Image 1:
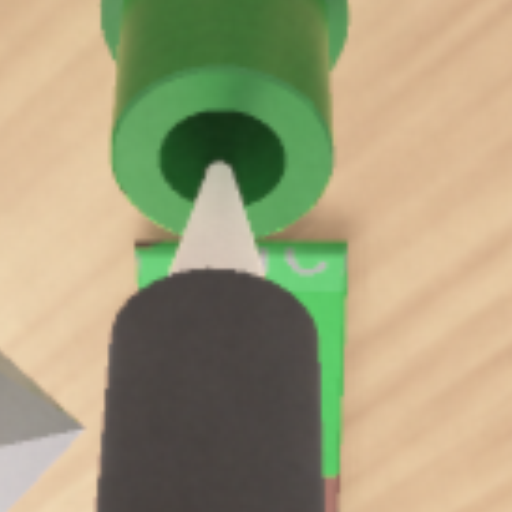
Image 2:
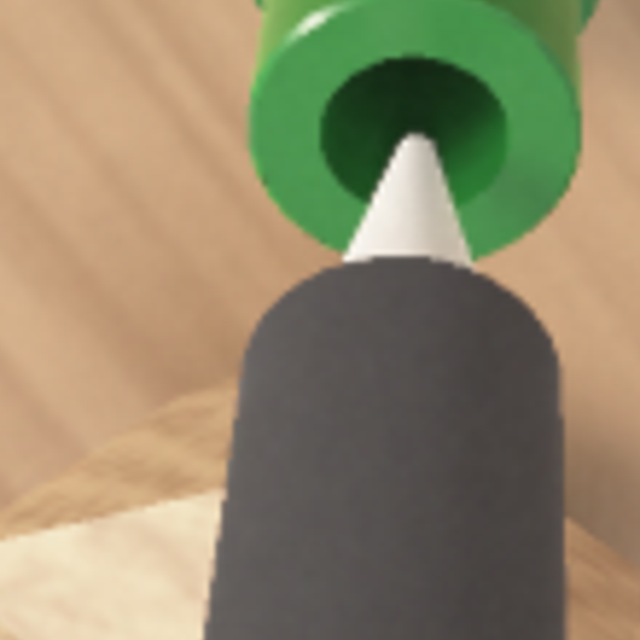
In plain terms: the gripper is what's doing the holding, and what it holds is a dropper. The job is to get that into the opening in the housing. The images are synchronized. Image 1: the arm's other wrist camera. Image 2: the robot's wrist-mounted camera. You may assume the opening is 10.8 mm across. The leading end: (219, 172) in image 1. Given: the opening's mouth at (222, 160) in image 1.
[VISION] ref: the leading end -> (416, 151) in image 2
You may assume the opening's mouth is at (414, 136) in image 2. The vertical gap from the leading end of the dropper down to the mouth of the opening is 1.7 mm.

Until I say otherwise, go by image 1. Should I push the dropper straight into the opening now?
Yes. It's lined up and straight, so slide it straight in.
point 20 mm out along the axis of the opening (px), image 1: (219, 324)
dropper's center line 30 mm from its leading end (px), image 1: (213, 435)
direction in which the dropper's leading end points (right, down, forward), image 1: [-0.05, -0.72, 0.69]
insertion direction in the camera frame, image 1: [-0.05, -0.72, 0.69]
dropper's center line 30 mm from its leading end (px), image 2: (393, 513)
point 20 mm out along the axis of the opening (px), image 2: (401, 359)
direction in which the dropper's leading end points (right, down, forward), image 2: [0.00, -0.48, 0.88]
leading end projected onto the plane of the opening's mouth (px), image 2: (417, 134)
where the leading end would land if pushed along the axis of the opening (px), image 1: (220, 159)

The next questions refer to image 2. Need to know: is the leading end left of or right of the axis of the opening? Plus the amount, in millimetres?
right, 0.1 mm
